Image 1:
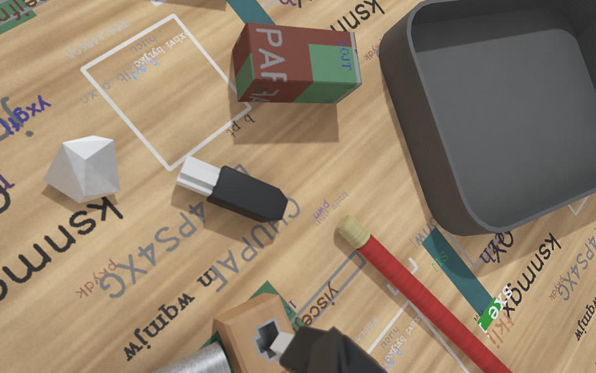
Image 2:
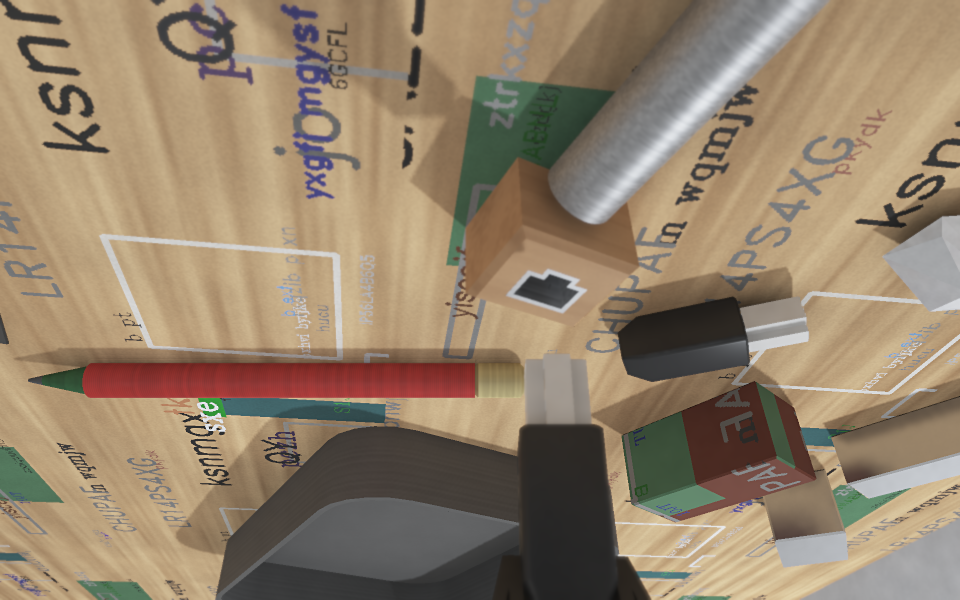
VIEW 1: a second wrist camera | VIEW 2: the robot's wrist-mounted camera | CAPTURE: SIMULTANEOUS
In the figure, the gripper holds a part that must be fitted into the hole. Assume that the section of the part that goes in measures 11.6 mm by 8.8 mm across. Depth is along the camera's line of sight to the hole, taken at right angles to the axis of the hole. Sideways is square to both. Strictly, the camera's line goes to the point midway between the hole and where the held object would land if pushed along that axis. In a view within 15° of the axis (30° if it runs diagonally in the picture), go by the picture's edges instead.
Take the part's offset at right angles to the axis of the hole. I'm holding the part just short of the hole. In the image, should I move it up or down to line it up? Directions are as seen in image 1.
up
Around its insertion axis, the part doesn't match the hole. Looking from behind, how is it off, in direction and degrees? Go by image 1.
Counter-clockwise by 28°
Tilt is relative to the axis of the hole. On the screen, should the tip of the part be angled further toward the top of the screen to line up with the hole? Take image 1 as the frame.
Yes
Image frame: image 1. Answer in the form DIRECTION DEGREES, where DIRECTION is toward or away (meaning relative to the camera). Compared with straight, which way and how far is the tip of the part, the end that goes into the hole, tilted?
toward 2
